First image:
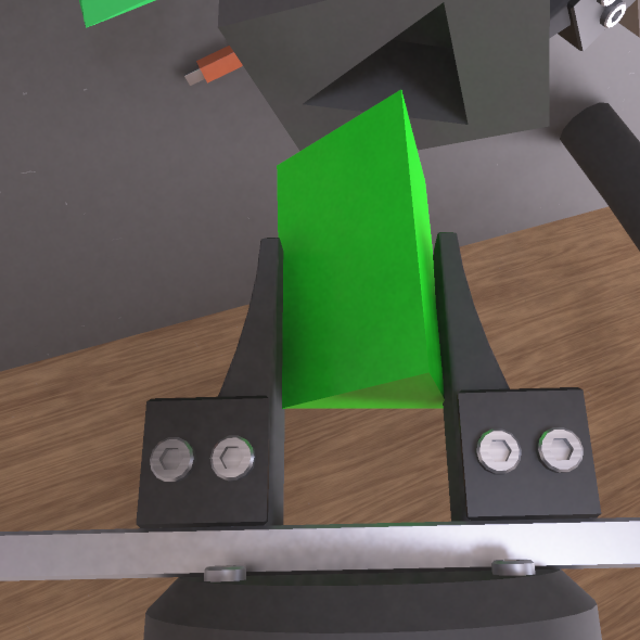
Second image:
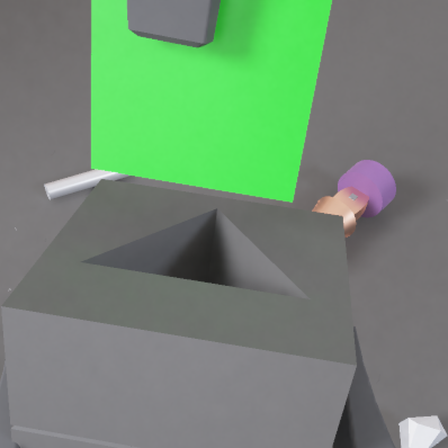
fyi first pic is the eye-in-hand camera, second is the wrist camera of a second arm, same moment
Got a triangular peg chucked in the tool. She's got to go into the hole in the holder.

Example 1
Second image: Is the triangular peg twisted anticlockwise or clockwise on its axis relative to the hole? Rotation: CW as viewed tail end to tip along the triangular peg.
clockwise

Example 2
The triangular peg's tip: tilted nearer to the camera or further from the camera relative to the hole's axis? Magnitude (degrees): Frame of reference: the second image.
further, 1.2°

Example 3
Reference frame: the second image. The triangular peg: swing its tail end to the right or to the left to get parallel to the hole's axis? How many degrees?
right, 0.4°

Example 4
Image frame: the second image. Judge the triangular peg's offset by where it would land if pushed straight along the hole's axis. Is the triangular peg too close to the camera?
No.

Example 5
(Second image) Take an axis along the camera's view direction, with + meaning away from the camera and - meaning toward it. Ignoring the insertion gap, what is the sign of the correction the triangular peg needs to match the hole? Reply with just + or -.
-

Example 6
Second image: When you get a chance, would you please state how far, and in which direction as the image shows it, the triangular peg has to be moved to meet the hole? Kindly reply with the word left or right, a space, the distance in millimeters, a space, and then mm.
right 1.7 mm
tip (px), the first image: (367, 149)
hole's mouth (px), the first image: (403, 82)
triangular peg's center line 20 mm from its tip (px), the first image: (375, 256)
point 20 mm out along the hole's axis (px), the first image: (411, 186)
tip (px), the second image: (201, 166)
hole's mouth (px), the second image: (202, 252)
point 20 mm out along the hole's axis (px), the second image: (220, 108)
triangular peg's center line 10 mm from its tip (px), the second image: (208, 93)
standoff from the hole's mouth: 10.0 mm
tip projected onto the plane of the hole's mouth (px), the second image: (193, 231)
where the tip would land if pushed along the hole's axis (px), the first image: (365, 100)

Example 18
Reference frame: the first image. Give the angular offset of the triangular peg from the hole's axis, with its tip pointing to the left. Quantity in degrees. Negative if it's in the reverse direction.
1.3

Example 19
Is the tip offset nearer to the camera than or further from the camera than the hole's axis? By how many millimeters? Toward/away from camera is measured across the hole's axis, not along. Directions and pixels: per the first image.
further, 3.8 mm

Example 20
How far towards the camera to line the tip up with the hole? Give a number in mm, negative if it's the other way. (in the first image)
3.8
